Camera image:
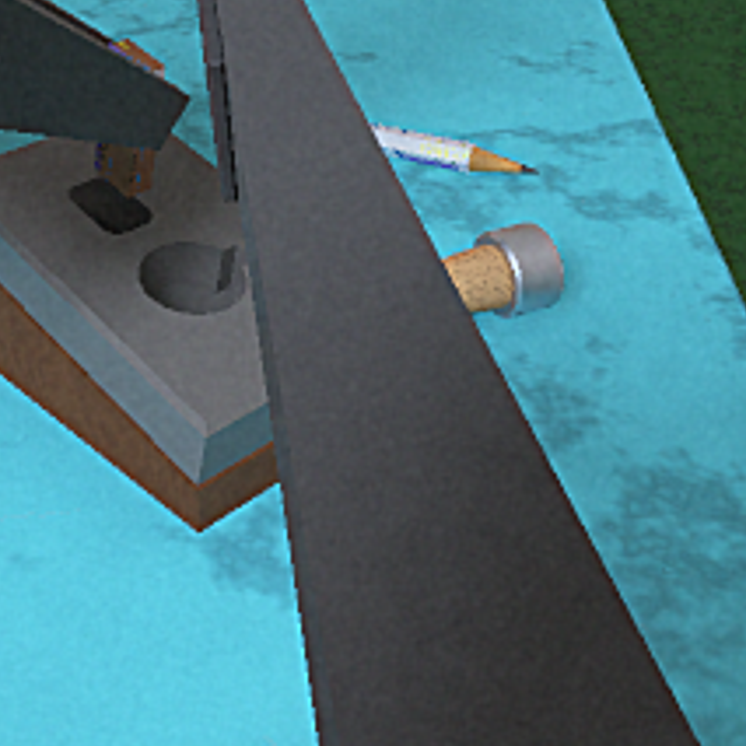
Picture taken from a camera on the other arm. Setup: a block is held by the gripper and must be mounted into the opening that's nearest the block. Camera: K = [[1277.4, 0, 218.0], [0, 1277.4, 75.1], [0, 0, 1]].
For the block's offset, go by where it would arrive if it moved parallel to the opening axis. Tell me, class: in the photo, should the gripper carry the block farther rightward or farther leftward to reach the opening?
It should carry it farther leftward.

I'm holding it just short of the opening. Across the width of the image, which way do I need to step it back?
To the left.
